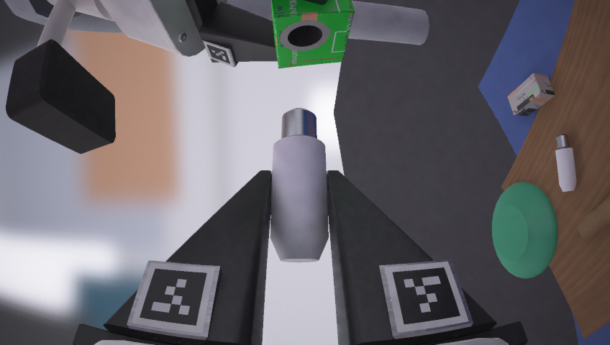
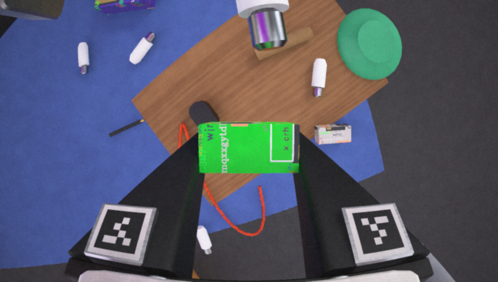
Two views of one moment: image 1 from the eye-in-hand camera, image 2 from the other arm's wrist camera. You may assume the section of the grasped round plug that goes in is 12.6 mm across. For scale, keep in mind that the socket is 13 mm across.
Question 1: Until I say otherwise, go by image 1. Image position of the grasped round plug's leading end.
[299, 114]
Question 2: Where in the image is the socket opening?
[305, 36]
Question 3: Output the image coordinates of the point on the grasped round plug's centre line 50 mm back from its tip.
[299, 254]
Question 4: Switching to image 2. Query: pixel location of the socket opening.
[237, 123]
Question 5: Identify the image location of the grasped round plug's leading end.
[270, 48]
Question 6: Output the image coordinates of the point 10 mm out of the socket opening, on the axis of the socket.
[237, 95]
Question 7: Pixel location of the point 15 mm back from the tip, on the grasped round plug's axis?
[263, 8]
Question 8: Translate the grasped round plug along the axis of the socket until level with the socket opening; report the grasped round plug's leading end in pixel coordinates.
[271, 123]
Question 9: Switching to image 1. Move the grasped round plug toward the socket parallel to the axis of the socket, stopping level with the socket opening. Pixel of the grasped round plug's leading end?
[289, 55]
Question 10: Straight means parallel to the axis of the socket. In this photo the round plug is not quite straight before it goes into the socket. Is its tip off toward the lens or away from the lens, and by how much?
Away from the lens, 10.8°
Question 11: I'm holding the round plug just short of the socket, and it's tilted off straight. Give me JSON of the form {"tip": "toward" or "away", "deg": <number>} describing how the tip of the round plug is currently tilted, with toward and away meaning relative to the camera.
{"tip": "away", "deg": 10.8}
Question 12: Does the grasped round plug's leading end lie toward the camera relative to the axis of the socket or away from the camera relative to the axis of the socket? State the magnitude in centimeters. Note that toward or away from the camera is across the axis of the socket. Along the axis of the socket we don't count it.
Away, 1.12 cm
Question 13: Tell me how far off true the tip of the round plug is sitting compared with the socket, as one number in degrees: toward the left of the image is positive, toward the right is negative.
-7.2°
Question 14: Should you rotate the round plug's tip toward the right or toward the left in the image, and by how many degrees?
Toward the left, 7.2°
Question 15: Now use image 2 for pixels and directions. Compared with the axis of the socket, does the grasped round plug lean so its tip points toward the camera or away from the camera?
Away
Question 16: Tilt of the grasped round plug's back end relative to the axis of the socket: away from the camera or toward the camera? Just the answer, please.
Toward
